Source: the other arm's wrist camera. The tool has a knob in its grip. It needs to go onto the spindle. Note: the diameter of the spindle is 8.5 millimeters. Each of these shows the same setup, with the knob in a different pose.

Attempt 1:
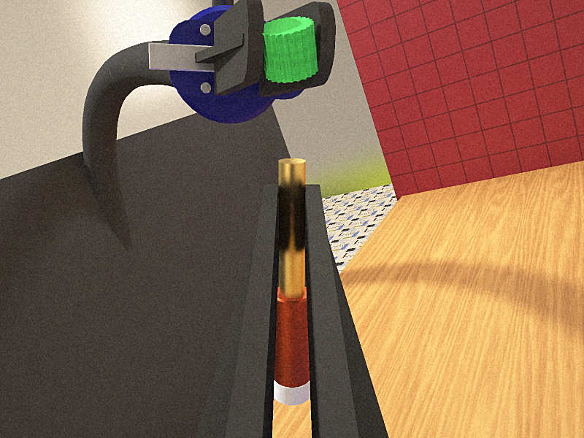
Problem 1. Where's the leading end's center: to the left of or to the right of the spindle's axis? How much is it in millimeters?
0 mm
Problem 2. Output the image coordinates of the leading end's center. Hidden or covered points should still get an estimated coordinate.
(291, 72)
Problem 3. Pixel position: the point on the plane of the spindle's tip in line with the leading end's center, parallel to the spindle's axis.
(291, 160)

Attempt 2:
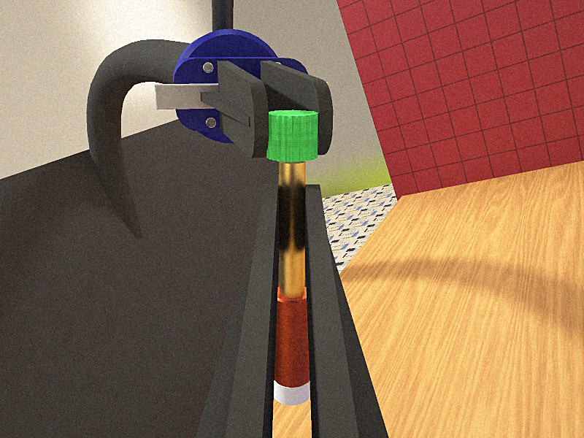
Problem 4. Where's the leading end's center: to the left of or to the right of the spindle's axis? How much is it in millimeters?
0 mm
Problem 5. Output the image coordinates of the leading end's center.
(291, 156)
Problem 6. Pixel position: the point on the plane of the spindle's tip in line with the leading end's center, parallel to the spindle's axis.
(291, 160)

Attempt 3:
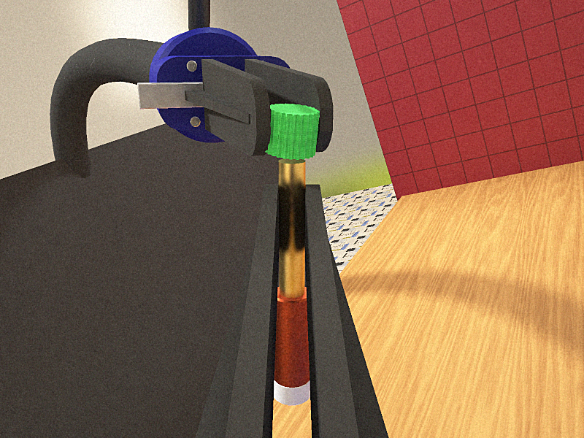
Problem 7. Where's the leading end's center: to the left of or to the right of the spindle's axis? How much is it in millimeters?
1 mm left
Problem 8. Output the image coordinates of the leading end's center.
(290, 152)
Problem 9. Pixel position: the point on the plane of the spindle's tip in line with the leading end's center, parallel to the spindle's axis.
(290, 160)

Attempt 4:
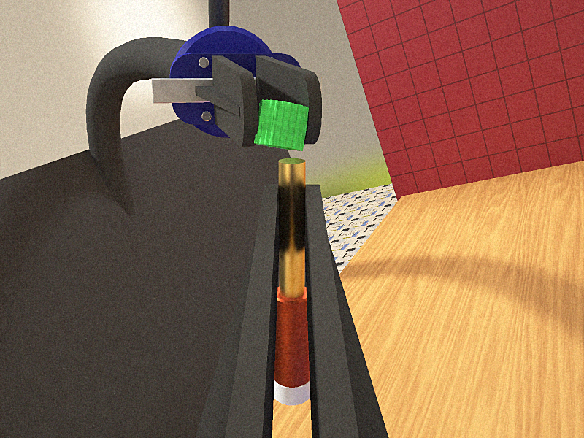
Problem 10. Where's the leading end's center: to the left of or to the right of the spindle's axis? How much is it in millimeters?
4 mm left
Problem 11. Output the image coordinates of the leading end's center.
(278, 147)
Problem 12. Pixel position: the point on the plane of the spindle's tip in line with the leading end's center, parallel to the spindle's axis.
(278, 157)

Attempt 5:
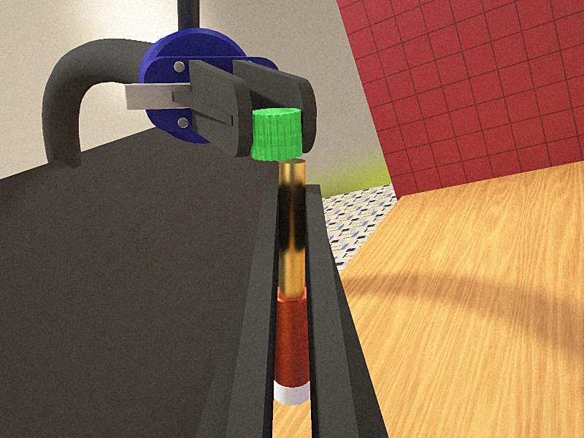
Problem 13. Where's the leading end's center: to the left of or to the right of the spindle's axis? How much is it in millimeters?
5 mm left
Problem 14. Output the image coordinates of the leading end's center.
(276, 155)
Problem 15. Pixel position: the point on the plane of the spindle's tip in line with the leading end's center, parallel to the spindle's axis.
(276, 161)

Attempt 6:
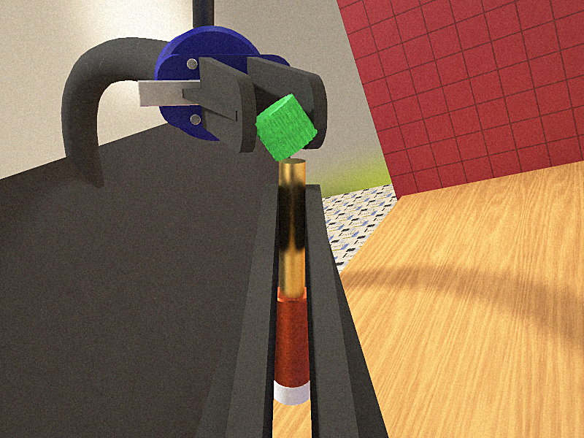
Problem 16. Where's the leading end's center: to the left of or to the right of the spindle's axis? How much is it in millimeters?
1 mm right
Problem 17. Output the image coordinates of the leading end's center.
(296, 145)
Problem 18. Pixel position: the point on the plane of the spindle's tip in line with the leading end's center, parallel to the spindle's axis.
(296, 160)

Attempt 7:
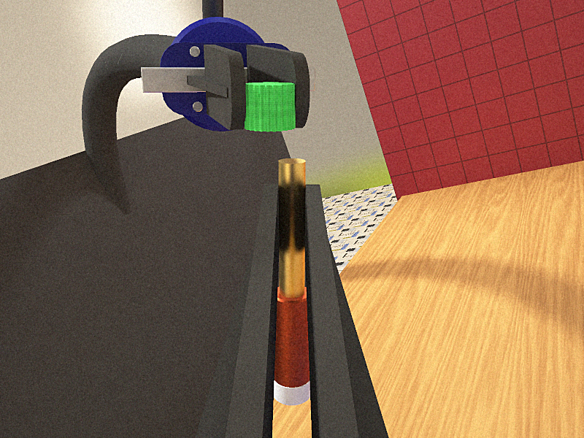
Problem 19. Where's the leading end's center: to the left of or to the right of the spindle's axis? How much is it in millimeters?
7 mm left
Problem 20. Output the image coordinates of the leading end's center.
(269, 127)
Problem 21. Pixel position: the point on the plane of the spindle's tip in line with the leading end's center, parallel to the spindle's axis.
(270, 158)

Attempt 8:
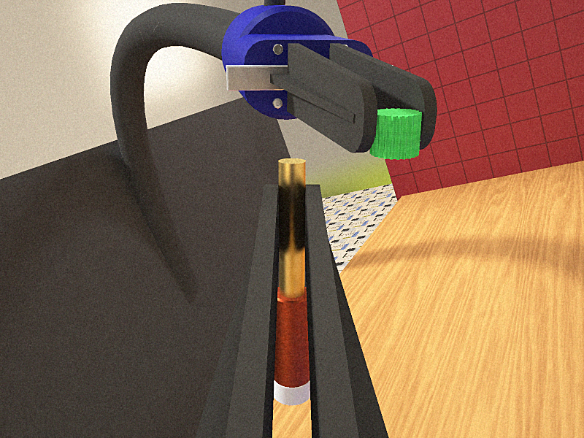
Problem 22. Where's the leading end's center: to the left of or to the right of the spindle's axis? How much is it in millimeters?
32 mm right
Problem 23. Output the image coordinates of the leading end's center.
(394, 153)
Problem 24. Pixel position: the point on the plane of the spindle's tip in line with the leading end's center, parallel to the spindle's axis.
(393, 155)
